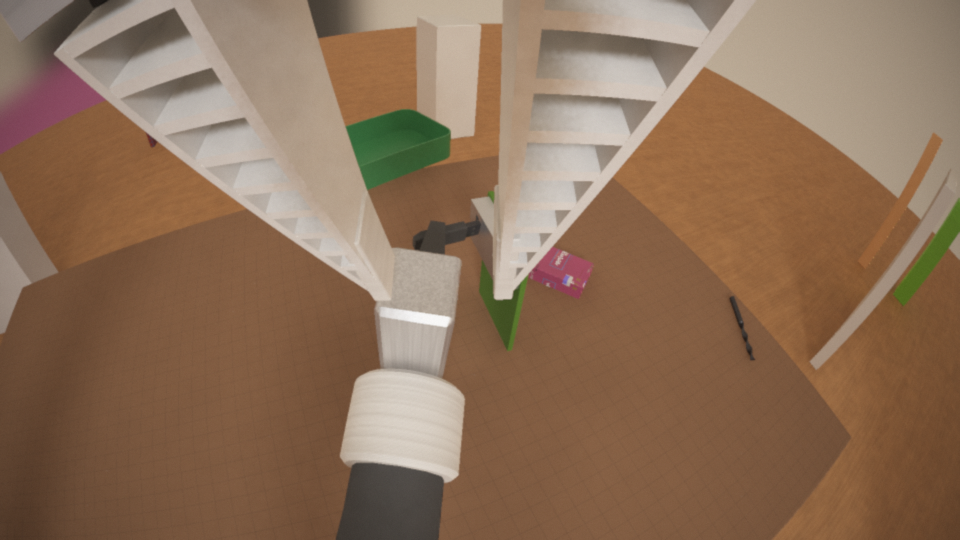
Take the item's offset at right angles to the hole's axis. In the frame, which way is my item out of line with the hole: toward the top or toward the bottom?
bottom
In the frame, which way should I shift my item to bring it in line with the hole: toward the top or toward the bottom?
top
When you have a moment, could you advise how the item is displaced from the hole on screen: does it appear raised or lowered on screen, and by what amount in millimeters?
Lowered, 3.7 mm
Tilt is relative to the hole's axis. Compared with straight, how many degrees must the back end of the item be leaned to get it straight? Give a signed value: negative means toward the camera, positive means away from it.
+7°
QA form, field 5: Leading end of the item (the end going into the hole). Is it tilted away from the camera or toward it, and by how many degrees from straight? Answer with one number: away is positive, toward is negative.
7°
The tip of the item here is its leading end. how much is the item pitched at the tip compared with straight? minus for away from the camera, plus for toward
-7°
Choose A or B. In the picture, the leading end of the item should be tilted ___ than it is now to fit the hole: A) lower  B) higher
A
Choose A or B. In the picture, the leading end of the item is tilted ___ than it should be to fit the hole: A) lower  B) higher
B
